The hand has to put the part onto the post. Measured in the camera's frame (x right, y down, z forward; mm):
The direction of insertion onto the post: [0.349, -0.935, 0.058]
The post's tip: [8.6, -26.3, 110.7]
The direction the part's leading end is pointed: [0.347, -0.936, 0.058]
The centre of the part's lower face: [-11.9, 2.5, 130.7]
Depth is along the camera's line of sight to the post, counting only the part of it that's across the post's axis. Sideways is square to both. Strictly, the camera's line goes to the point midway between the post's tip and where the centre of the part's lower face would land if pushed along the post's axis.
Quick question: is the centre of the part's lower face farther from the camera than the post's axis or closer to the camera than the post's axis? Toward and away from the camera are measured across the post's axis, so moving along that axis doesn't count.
Farther

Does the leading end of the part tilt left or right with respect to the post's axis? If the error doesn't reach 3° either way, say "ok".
ok

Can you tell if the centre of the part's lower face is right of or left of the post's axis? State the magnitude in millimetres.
Left, 8.1 mm
